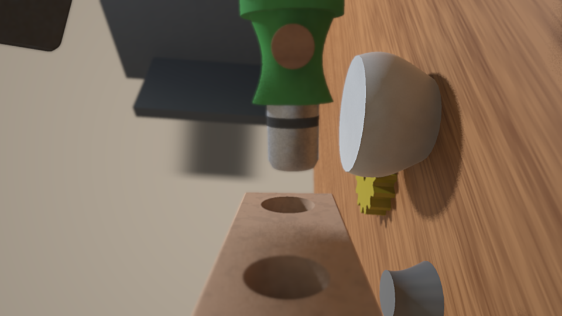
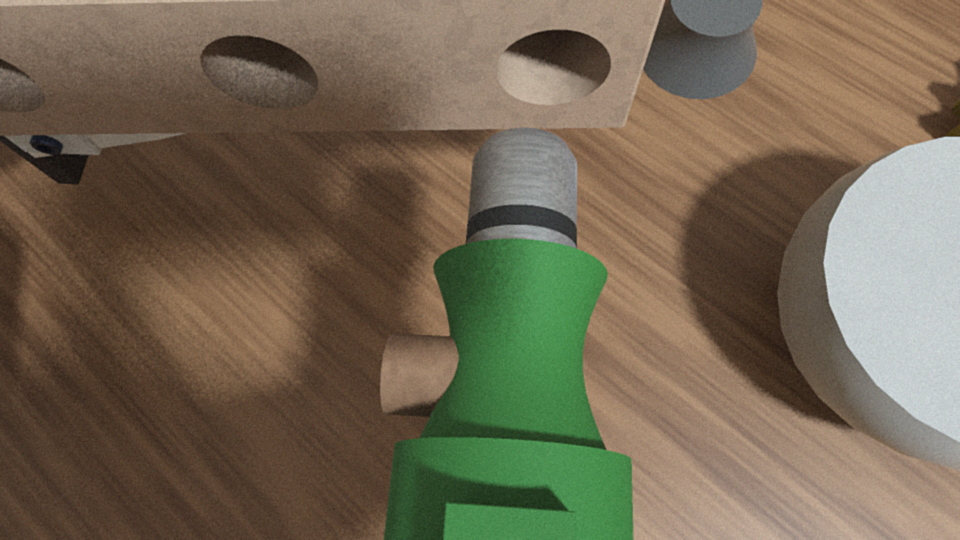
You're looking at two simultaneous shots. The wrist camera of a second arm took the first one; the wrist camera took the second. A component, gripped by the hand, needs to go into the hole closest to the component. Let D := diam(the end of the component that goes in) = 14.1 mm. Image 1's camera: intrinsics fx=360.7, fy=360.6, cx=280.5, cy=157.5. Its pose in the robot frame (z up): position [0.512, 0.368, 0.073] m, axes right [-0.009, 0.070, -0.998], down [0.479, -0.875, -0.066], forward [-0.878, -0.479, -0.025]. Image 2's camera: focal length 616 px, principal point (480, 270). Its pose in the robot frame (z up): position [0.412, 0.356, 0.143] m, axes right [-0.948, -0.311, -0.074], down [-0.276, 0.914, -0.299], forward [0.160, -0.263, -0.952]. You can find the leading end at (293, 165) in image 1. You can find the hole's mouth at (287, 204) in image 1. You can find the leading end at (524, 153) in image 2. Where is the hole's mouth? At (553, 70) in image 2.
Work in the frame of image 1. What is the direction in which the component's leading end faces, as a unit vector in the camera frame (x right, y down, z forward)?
[0.02, 0.97, 0.24]
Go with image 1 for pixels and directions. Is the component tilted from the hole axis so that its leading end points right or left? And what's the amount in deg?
1 degree right
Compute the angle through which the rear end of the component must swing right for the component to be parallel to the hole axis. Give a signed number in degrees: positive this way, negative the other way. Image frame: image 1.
1
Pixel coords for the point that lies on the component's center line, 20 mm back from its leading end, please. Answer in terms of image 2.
(518, 291)
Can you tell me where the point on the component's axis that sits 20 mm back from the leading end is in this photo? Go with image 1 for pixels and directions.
(292, 93)
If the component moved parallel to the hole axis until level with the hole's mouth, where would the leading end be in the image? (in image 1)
(292, 208)
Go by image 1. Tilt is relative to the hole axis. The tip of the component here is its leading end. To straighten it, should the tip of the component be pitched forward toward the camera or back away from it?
The tip should be pitched forward toward the camera.
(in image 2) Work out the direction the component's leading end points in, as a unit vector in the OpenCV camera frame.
[0.07, -0.92, 0.38]
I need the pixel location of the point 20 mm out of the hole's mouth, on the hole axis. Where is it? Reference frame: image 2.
(558, 196)
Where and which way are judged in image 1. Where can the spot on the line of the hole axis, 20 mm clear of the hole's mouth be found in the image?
(288, 137)
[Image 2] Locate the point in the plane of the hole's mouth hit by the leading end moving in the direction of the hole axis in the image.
(523, 77)
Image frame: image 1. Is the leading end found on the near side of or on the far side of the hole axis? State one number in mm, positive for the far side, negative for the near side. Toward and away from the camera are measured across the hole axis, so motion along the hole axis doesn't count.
-4.1
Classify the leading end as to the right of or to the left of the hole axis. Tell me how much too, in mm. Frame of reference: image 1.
1.5 mm right
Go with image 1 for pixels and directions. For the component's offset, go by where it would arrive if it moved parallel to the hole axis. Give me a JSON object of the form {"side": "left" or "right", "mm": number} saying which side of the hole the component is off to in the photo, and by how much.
{"side": "right", "mm": 1.5}
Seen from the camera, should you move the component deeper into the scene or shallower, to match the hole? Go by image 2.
Shallower
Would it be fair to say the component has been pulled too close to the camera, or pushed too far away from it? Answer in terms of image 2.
pushed
